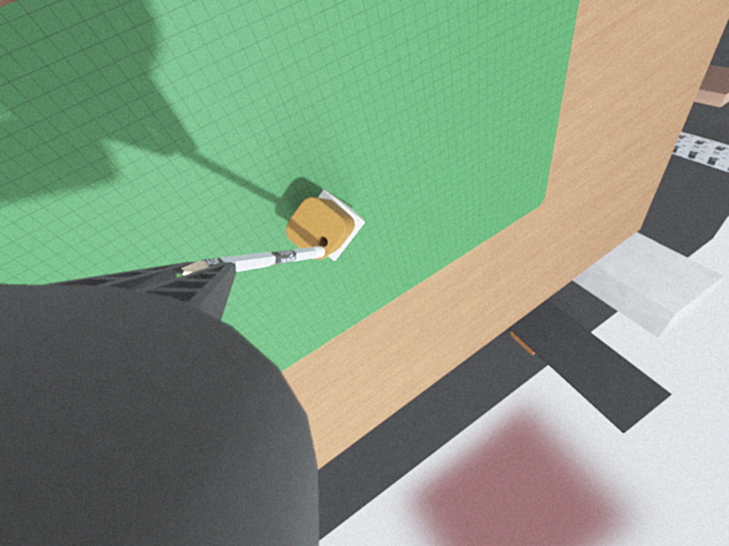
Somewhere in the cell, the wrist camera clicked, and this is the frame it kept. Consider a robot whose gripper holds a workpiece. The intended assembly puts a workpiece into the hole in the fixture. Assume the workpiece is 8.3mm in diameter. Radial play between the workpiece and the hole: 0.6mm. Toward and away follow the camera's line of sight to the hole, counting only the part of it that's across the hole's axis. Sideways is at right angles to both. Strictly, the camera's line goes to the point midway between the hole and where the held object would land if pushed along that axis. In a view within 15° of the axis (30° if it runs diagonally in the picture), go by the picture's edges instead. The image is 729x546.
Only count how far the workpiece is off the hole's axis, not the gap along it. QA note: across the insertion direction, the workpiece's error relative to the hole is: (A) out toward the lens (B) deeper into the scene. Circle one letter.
B

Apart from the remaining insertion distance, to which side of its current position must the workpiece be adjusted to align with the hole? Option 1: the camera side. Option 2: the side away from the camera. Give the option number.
1

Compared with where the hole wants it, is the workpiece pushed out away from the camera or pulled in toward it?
Pushed out

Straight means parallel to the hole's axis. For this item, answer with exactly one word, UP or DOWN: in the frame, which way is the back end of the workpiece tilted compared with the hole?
UP

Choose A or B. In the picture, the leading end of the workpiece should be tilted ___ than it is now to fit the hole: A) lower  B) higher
B

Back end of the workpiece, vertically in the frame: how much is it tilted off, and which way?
6.6°, up

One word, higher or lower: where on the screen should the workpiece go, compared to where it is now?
higher

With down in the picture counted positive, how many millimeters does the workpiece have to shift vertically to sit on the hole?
-6 mm

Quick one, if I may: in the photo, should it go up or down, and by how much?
Up, 6 mm

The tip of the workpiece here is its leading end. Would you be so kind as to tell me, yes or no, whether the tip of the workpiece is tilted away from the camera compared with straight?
No

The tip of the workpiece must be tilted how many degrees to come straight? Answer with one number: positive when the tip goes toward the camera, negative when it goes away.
-5.5°
